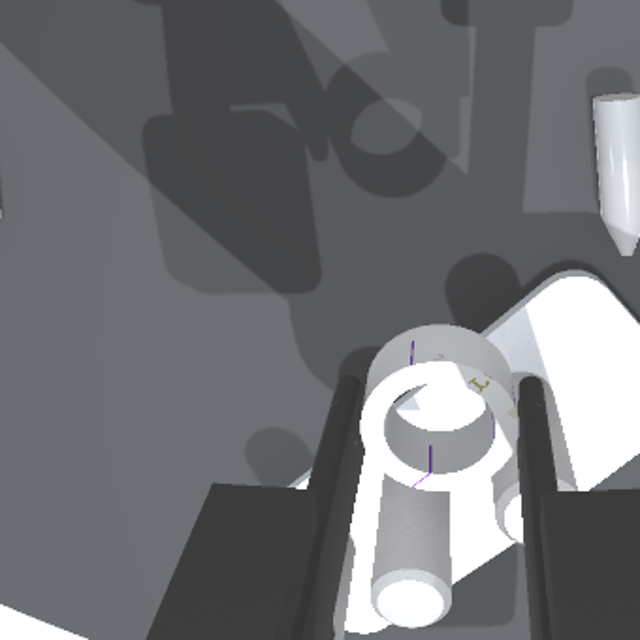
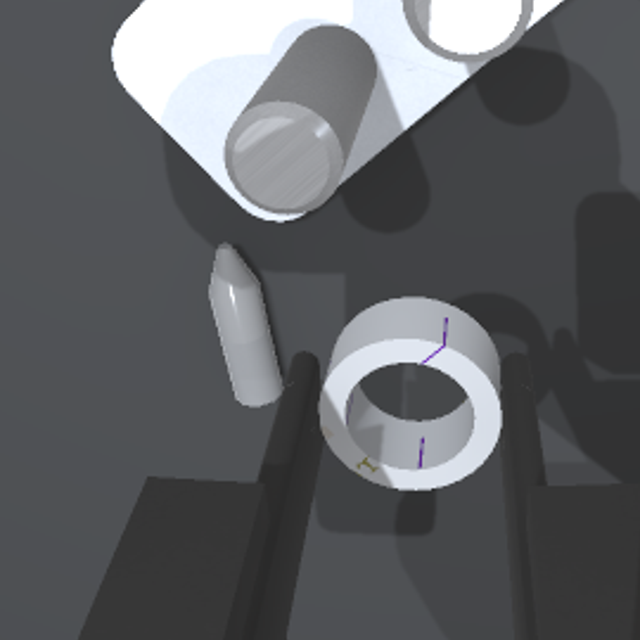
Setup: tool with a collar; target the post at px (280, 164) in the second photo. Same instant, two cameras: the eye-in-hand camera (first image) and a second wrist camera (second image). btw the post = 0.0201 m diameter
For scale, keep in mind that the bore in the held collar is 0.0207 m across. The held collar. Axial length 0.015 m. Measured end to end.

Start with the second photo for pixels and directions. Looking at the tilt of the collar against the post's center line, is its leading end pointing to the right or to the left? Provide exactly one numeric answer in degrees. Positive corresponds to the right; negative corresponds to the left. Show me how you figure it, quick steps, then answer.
Leading end at (415, 371)
10 mm back along its center line: (411, 402)
If it were straight, that would be at (411, 406)
The difference has a component of 1.2 px to the left
At about 6.12 px/mm, that's 1.2 / 6.12 = 0.2 mm
Its back end leans asin(0.2 / 10) = 1° that way, so its leading end points to the right
So: 1
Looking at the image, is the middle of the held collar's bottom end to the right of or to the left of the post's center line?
right
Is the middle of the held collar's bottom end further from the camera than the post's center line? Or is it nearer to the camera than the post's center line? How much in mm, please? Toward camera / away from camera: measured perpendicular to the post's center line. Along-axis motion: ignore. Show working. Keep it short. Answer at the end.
The second photo: leading end at (415, 371), post at (280, 164)
The first photo: leading end at (440, 388), post at (539, 517)
Let g be the gap along the axis, d the offset away from the second photo's camera, and s the offset to the right in the second photo
s ≈ 30.7 mm
In the second photo it looks 20.9 mm out along the axis: 0.42 g + 0.88 d - 0.22 s = 20.9
In the first photo it looks -28.4 mm out along the axis: 0.61 g - 0.71 d - 0.34 s = -28.4
Solving: g = 4.6 mm, d = 29.2 mm
So: further, 29.2 mm
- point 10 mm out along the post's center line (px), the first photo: (544, 544)
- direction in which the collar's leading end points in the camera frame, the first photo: [-0.03, -0.33, 0.94]
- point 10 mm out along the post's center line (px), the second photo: (267, 188)
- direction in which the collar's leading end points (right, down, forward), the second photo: [0.03, -0.31, 0.95]
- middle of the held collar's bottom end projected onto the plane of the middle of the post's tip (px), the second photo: (417, 356)
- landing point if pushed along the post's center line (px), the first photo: (440, 377)
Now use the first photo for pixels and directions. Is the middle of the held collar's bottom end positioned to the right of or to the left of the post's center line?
left
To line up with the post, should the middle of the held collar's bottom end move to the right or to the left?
right
